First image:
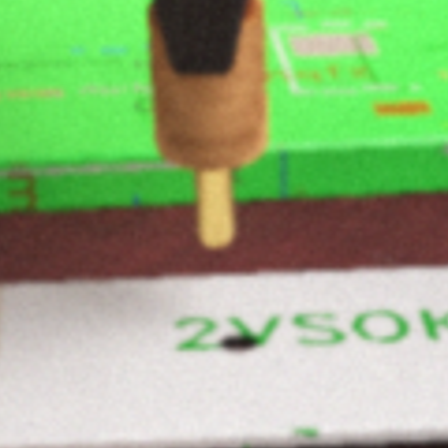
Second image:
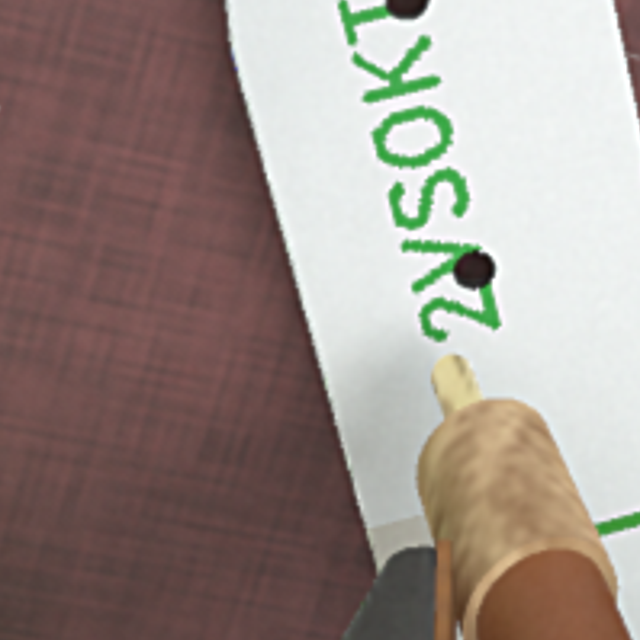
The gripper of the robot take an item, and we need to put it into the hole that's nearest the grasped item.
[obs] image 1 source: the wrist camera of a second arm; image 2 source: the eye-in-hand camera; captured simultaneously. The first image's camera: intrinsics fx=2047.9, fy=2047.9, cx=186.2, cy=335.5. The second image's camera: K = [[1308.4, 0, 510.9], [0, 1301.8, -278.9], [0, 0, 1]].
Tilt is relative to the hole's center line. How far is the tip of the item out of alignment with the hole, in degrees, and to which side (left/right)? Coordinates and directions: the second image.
10.3 degrees, left
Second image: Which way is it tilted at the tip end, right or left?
left
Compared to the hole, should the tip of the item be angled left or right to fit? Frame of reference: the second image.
Right.
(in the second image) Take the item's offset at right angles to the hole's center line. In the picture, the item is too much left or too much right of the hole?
Too much left
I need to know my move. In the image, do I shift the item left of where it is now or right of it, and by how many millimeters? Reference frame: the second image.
Right of it, 3.2 mm
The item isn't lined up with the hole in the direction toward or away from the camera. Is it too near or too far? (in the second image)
Too far
